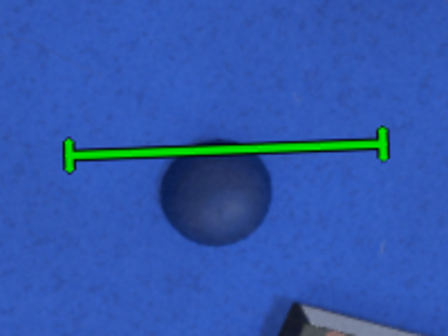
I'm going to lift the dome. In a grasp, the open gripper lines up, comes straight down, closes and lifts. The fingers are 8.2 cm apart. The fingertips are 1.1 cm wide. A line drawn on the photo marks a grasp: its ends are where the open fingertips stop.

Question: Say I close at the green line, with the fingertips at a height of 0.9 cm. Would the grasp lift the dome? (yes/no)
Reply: no
